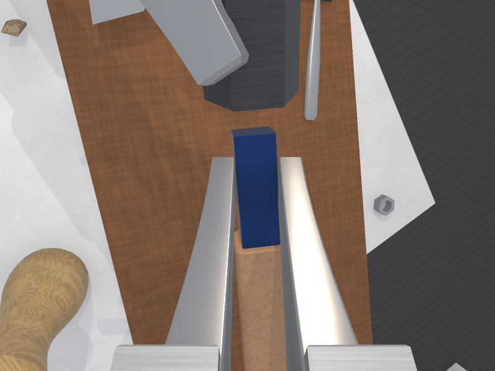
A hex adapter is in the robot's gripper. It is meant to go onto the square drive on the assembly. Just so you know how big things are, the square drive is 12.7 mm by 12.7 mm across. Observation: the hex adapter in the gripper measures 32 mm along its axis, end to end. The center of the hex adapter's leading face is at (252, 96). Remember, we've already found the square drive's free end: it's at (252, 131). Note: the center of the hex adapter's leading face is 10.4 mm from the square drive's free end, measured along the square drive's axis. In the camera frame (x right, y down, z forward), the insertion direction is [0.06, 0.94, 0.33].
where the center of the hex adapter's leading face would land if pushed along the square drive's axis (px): (254, 130)
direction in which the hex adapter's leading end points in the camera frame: [0.04, 0.85, 0.52]
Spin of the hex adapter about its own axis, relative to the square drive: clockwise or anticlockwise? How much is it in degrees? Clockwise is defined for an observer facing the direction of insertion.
anticlockwise, 1 degree
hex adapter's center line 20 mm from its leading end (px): (249, 25)
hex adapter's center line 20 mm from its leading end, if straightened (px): (247, 24)
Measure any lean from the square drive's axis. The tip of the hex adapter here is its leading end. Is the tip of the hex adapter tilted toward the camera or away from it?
away
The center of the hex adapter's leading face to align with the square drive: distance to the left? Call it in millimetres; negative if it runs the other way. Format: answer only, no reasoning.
0.5
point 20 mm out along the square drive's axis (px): (248, 63)
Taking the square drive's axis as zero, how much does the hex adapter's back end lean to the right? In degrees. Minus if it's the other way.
1
